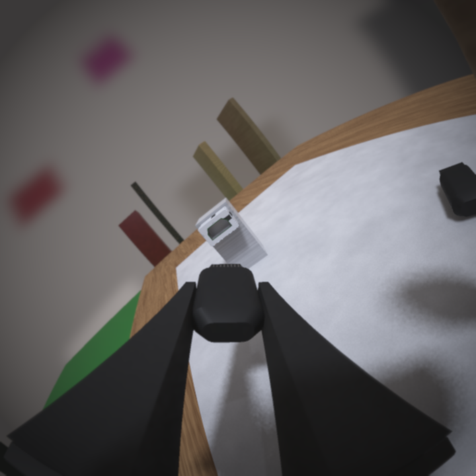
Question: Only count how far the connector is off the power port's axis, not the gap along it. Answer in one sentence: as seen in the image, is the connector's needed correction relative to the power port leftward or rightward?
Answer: Its needed correction is leftward.
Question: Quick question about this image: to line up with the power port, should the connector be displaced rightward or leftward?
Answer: It should be displaced leftward.
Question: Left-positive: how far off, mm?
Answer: -7.8 mm
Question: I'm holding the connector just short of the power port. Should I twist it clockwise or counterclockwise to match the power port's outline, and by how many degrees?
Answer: Counterclockwise, 38 degrees.
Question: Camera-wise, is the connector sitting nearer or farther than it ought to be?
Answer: farther
